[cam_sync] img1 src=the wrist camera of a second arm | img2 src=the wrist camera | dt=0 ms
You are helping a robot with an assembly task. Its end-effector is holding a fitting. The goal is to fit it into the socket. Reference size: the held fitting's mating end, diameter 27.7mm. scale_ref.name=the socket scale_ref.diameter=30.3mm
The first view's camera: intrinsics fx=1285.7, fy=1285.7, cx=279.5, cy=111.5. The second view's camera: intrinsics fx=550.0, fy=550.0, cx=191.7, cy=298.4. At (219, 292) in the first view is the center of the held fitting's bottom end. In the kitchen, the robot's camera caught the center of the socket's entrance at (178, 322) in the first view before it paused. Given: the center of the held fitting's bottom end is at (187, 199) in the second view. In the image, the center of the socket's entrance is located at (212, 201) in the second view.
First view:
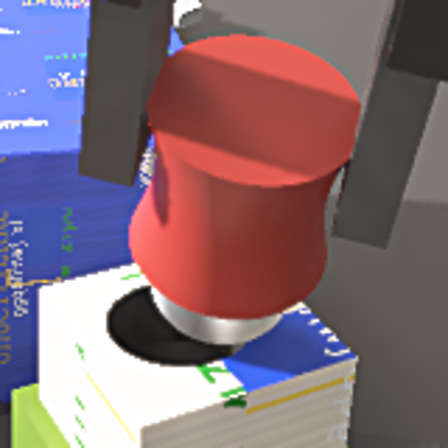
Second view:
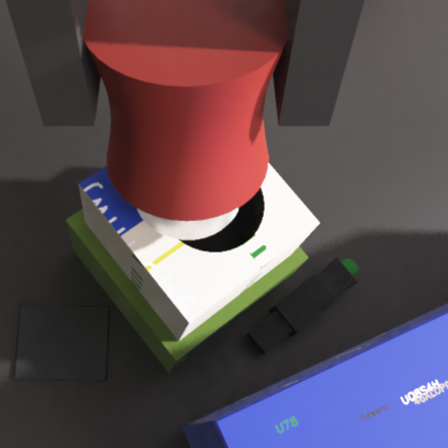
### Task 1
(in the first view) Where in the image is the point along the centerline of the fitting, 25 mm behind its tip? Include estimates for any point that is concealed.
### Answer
(235, 209)
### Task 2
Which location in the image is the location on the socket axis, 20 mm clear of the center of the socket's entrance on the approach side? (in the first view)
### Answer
(183, 239)
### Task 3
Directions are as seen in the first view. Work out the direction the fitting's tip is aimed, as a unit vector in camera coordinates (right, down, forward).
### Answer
[-0.16, 0.73, 0.67]
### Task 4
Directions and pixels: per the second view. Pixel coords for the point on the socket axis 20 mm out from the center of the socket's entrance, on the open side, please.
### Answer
(224, 167)
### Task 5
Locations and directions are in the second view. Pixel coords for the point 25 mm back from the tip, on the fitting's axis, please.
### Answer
(187, 127)
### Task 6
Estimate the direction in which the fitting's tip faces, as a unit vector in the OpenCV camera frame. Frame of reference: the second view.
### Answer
[0.00, 0.50, 0.87]
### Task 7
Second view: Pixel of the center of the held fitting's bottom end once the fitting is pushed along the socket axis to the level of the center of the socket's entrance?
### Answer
(185, 209)
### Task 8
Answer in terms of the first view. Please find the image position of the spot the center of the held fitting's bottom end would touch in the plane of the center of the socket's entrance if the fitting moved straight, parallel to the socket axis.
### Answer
(217, 319)
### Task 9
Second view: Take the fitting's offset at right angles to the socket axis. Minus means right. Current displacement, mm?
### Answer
6.4 mm
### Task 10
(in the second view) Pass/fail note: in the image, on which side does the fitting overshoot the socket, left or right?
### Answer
Left
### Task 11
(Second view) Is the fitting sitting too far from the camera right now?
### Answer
No
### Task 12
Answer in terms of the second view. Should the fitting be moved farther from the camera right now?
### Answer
Yes
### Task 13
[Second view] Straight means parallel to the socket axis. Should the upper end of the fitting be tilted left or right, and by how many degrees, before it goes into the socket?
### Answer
Right, 11 degrees
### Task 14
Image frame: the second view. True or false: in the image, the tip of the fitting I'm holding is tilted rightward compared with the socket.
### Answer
True
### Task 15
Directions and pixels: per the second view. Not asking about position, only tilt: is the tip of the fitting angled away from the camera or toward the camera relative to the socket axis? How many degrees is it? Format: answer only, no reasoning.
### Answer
Toward, 13°
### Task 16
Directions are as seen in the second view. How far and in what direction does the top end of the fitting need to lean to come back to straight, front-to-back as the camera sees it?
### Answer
13° toward the camera
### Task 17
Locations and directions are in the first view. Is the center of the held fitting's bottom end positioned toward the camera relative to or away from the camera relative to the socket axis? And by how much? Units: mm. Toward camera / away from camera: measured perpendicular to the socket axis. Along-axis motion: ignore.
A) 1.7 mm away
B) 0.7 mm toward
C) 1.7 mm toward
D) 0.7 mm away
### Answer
A
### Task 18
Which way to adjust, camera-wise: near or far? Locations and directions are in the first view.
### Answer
Near.
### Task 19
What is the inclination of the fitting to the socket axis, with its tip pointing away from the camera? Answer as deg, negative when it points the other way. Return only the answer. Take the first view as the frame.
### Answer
16
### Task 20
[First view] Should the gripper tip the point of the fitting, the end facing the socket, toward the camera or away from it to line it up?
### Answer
Toward the camera
